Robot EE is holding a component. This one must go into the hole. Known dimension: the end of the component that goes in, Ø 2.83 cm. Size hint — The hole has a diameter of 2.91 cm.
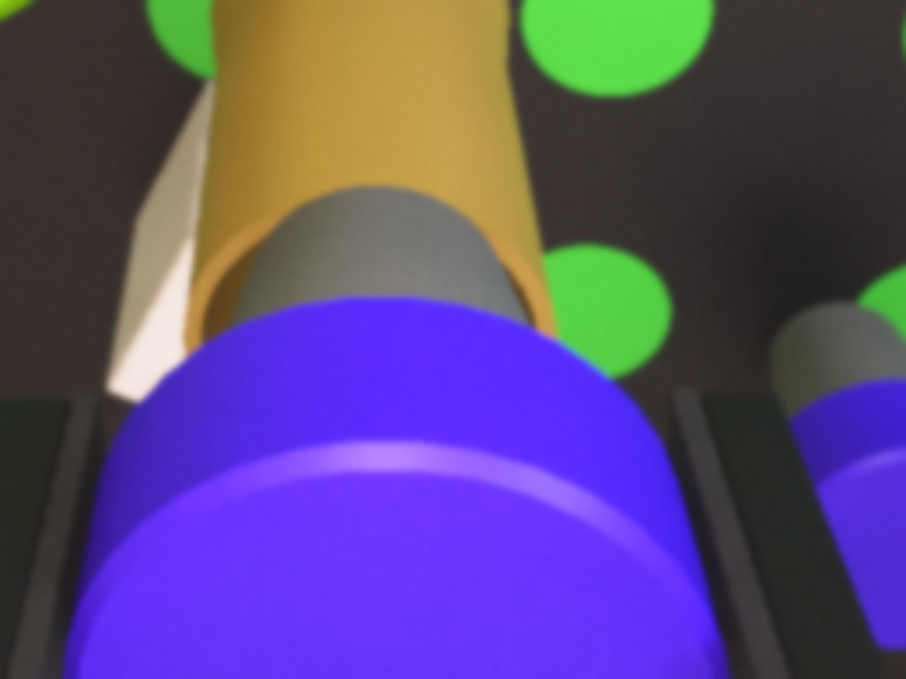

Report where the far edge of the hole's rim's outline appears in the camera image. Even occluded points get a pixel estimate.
(372, 475)
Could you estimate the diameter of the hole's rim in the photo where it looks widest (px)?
337
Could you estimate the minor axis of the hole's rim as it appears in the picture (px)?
264
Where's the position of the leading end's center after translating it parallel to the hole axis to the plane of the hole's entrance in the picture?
(376, 289)
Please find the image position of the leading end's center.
(376, 296)
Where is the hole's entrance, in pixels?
(368, 348)
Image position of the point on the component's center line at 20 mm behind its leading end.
(382, 466)
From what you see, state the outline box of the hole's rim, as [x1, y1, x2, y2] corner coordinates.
[200, 210, 537, 474]
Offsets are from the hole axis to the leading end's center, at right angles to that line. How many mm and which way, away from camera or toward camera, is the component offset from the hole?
6 mm toward the camera.
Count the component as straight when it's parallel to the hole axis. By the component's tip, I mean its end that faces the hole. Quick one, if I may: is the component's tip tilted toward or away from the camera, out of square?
Away
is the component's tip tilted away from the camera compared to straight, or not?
yes
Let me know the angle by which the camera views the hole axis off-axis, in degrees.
42
